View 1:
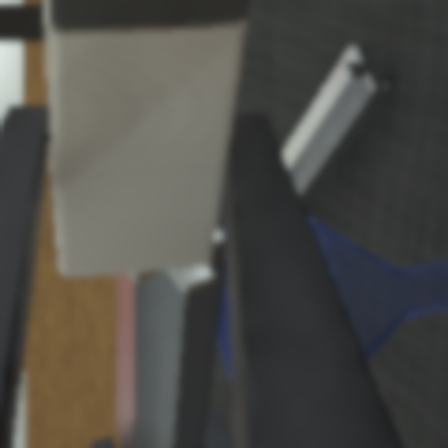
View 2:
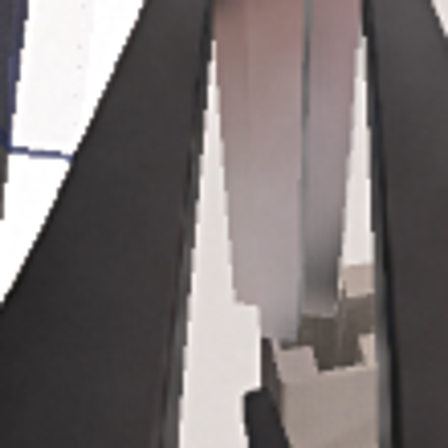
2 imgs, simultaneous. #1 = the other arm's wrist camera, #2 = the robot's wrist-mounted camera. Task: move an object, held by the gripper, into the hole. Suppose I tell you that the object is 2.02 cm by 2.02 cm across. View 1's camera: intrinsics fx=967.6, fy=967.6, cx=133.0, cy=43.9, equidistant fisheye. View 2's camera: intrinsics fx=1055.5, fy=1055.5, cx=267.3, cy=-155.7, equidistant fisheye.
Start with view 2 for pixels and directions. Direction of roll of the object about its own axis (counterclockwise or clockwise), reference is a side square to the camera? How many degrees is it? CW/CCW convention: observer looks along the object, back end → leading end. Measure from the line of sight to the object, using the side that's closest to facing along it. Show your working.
Across its leading end, its midline runs from (242, 290) to (333, 304)
Square to the camera, that would run from (241, 297) to (334, 297)
So it's rolled about 10° clockwise
Answer: Clockwise, 10 degrees
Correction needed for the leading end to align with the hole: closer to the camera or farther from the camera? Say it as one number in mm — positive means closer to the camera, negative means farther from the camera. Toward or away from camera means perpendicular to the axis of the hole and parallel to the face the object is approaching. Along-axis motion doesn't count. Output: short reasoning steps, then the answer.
View 2: leading end at (288, 297), hole at (329, 321)
View 1: leading end at (174, 246), hole at (128, 213)
Let g be the gap along the axis, d the offset away from view 2's camera, and s the offset to the right in view 2
s ≈ -8.8 mm
In view 2 it looks 4.1 mm out along the axis: 0.48 g + 0.88 d + 0.04 s = 4.1
In view 1 it looks 5.8 mm out along the axis: 0.64 g - 0.71 d + 0.31 s = 5.8
Solving: g = 11.8 mm, d = -1.4 mm
Answer: -1.4
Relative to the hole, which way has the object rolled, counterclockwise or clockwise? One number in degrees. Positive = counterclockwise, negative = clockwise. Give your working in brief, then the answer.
Across its leading end, its midline runs from (242, 290) to (333, 304)
Matched to the hole, that would run from (242, 305) to (333, 289)
So it's rolled about 22° clockwise
Answer: -22
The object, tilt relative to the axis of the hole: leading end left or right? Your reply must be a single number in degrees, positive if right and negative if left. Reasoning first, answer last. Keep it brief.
Leading end at (288, 297)
50 mm back along its center line: (288, 156)
If it were straight, that would be at (293, 146)
The difference has a component of 3.6 px left
At about 6.15 px/mm, that's 3.6 / 6.15 = 0.6 mm
Its back end leans asin(0.6 / 50) = 1° that way, so its leading end points right
Answer: 1
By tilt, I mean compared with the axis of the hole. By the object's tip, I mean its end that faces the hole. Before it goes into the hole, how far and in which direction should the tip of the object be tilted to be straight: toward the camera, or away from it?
2° toward the camera
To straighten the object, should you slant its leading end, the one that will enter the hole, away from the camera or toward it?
toward
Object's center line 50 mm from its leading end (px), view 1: (165, 386)
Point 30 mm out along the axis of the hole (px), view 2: (337, 246)
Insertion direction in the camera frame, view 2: [0.00, 0.81, 0.58]
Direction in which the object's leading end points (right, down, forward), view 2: [0.01, 0.79, 0.61]
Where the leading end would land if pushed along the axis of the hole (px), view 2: (287, 324)
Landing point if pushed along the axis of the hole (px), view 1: (178, 205)
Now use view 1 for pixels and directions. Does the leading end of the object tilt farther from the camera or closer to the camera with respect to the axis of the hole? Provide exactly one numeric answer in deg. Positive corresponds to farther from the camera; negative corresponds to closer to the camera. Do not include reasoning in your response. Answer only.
2
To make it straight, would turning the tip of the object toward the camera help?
Yes
